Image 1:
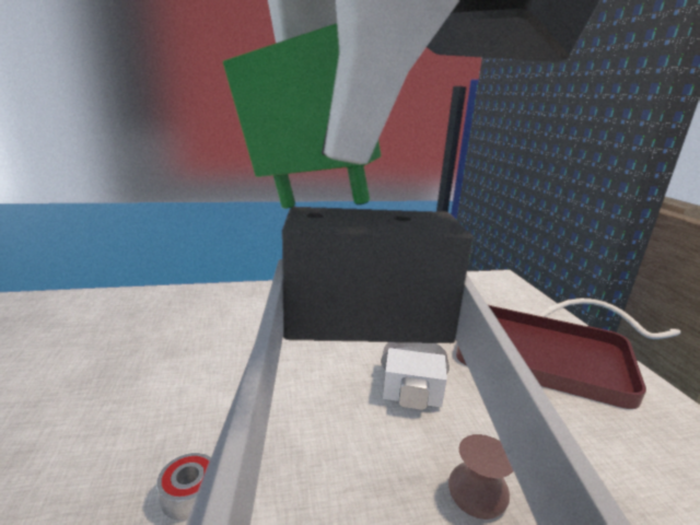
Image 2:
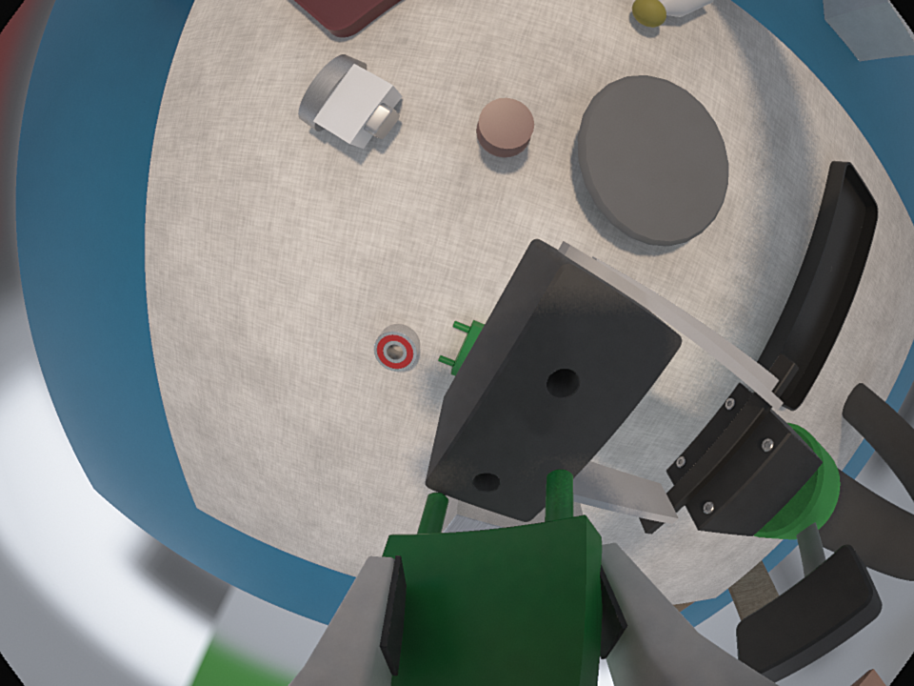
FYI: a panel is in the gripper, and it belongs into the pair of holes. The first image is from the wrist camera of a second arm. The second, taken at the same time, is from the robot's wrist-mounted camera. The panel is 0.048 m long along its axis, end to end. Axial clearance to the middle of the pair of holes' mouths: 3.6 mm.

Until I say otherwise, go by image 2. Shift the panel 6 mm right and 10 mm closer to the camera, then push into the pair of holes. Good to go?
No. Tilt the panel's back end 8 deg right and 12 deg closer to the camera, pivoting on its leading end. Roll it 32 deg counterclockwise, as seen from its back end. Then make that move, and slide it straight in.

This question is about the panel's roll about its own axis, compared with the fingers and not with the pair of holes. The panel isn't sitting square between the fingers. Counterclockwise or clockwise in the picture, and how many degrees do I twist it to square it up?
Clockwise, 33°

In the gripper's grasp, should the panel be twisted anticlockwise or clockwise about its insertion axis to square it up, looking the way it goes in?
Clockwise
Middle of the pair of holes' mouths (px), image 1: [358, 216]
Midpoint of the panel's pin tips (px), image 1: [323, 205]
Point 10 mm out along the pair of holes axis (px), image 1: [360, 186]
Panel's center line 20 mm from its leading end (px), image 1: [309, 142]
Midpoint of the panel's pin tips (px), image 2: [494, 487]
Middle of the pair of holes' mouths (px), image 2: [521, 439]
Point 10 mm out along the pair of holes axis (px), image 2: [525, 474]
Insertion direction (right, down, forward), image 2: [0.08, -0.40, 0.91]
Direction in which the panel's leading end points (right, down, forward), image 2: [0.19, -0.58, 0.79]
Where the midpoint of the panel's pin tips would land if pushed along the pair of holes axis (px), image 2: [494, 475]
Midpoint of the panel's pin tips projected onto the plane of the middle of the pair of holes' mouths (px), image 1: [323, 216]
